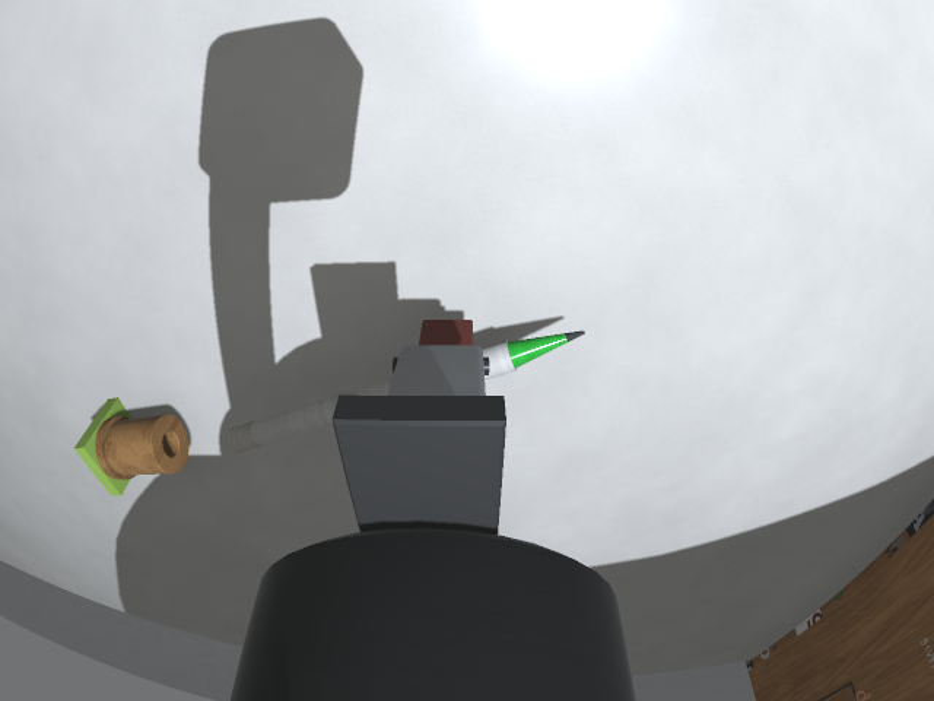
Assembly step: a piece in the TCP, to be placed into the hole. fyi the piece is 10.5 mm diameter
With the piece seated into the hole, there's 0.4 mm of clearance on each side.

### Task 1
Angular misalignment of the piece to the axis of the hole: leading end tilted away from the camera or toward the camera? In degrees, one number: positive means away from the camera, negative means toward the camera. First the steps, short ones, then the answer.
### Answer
If it were straight, the piece would be seen about 56° from end-on
It's seen about 50° from end-on
Its rear end leans 56 - 50 = 6° toward the camera, so its leading end points away from the camera
Answer: 6
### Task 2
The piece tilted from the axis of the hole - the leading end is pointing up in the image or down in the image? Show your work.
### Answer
Leading end at [233, 441]
50 mm back along its center line: [333, 410]
If it were straight, that would be at [344, 429]
The difference has a component of 19.5 px up in the image
At about 2.72 px/mm, that's 19.5 / 2.72 = 7.2 mm
Its rear end leans asin(7.2 / 50) = 8° that way, so its leading end points down in the image
Answer: down
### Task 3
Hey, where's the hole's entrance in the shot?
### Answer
[171, 444]
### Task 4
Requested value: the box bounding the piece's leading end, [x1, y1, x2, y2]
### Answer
[226, 430, 240, 451]
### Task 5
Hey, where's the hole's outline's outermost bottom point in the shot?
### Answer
[172, 456]
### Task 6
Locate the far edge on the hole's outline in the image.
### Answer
[178, 443]
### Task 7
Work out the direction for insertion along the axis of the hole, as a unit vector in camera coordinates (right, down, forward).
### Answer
[-0.98, 0.15, 0.10]
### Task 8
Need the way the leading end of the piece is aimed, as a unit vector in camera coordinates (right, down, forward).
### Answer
[-0.93, 0.30, 0.20]
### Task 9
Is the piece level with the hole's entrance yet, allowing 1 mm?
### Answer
no
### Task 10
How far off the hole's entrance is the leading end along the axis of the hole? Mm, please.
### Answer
33.6 mm
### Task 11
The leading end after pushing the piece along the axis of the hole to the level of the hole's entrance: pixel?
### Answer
[172, 446]
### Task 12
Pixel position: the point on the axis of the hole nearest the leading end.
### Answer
[231, 438]
